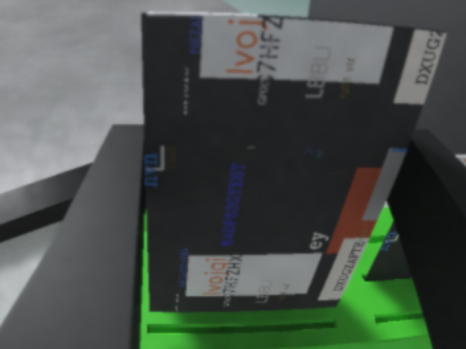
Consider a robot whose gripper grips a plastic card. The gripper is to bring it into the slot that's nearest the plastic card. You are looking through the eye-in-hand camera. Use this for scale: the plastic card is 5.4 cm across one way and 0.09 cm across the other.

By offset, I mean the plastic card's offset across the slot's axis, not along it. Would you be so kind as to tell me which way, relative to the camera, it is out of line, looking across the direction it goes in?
Away from the camera
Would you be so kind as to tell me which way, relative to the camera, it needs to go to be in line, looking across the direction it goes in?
Toward the camera
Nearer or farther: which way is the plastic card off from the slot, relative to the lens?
Farther
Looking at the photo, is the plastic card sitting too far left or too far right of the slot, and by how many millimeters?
Too far left, 1 mm
